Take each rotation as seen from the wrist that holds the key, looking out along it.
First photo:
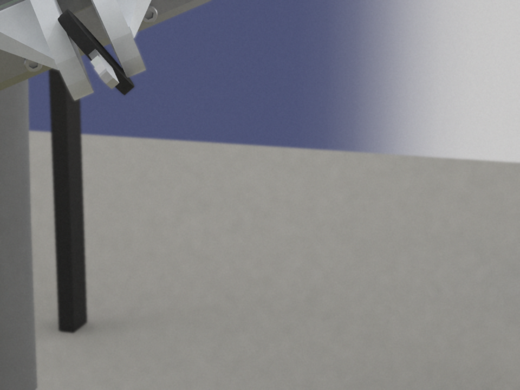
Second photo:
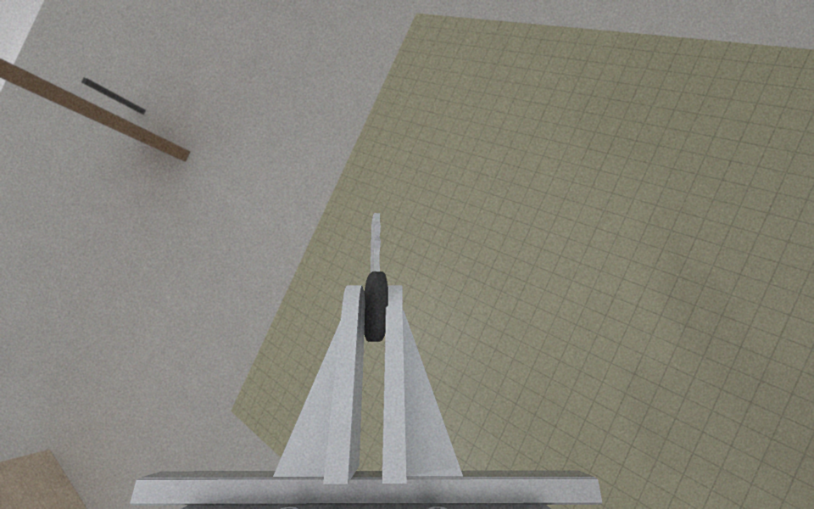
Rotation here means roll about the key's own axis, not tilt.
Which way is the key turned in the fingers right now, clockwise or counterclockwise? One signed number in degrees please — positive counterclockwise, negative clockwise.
-18.0
